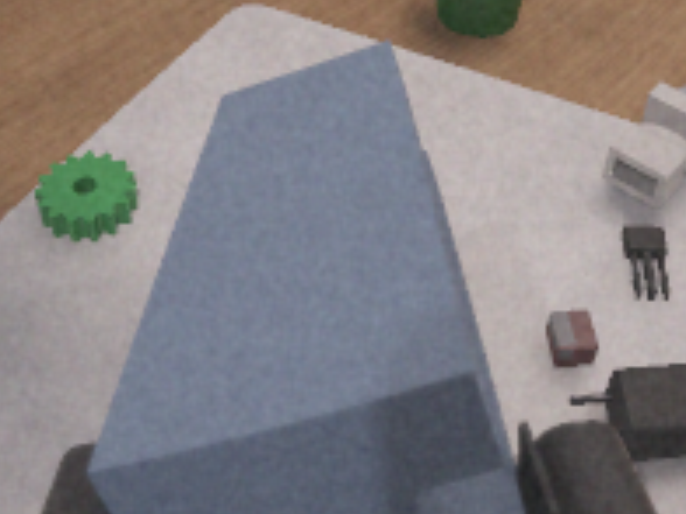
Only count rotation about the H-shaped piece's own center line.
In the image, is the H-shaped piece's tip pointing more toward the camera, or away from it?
away
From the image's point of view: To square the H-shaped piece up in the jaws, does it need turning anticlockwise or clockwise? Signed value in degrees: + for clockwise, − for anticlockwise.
+16.6
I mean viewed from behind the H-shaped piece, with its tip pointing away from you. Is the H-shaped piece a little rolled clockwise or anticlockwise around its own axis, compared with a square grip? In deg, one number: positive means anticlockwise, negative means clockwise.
+16.6
